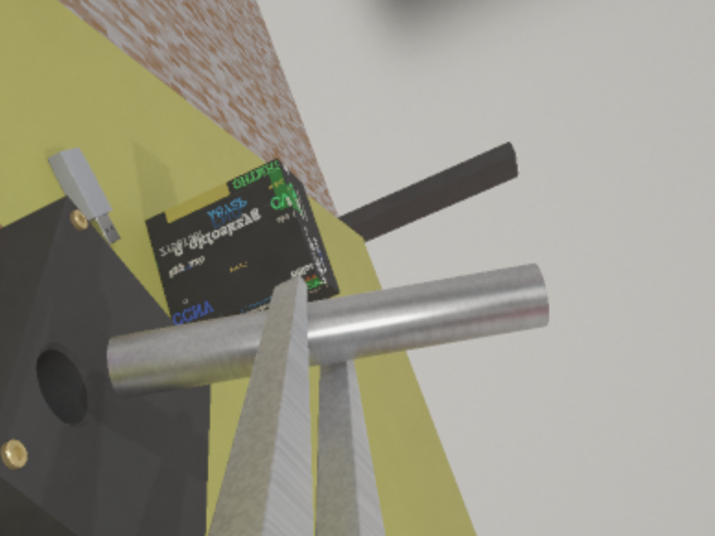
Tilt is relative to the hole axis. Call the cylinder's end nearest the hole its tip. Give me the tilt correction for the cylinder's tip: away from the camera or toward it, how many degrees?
Away from the camera, 10°
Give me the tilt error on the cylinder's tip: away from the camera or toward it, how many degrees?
Toward the camera, 10°
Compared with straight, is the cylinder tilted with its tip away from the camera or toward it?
It's tilted with its tip toward the camera.
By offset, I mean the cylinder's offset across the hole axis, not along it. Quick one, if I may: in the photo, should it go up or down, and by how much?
Up, 1.0 mm
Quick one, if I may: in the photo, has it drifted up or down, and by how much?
Down, 1.0 mm
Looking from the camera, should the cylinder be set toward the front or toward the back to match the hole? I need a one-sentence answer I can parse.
It should be set toward the front.
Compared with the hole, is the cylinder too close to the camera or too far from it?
Too far
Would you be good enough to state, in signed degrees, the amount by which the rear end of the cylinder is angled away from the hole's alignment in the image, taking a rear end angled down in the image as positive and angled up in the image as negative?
+13°
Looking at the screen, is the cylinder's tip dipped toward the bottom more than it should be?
No
